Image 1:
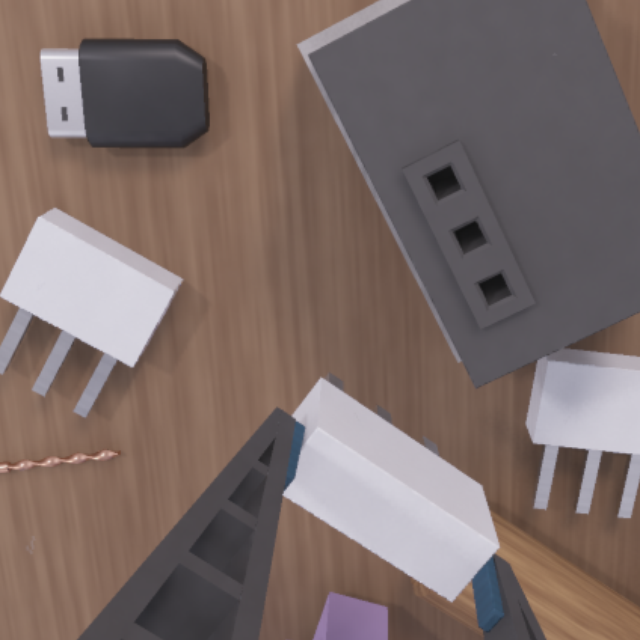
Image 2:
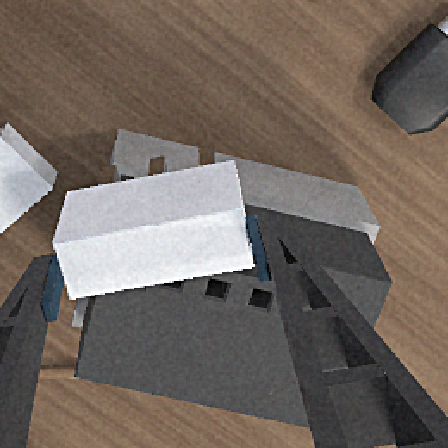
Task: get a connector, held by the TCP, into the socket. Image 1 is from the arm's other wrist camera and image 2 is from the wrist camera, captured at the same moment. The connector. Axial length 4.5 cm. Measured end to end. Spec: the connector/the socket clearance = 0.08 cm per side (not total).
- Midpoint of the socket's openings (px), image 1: (470, 238)
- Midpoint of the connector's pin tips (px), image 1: (378, 415)
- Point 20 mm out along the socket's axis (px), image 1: (480, 260)
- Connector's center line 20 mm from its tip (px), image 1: (382, 455)
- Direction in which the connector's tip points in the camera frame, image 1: [-0.04, -0.33, 0.94]
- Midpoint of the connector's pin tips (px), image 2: (158, 163)
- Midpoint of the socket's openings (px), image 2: (216, 290)
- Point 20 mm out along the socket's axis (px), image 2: (221, 333)
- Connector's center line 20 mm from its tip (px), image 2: (156, 199)
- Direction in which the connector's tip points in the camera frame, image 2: [0.03, -0.36, 0.93]
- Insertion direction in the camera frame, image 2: [0.01, -0.34, 0.94]
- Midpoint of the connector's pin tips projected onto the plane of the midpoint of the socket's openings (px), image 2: (158, 157)
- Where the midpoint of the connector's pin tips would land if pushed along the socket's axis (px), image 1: (378, 408)
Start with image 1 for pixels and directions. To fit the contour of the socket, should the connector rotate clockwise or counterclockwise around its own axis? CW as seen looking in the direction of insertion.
Clockwise
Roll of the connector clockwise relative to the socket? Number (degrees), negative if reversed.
-27
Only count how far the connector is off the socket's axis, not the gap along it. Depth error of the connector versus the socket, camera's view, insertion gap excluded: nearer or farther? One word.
farther
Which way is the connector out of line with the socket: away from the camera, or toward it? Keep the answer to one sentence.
It is out of line away from the camera.
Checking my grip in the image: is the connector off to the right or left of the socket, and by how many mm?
Left, 24 mm
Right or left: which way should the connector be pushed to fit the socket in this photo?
It should be pushed to the right.
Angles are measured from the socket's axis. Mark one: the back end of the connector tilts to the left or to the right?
right
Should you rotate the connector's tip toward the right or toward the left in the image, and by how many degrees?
Toward the right, 2°
